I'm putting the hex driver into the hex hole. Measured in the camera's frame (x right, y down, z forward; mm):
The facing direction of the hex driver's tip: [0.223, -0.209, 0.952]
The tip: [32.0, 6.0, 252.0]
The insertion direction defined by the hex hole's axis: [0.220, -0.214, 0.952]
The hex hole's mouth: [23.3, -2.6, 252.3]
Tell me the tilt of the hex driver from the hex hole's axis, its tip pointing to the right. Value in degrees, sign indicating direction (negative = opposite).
0

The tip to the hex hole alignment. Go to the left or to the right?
left

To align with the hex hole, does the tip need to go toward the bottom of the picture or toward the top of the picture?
up
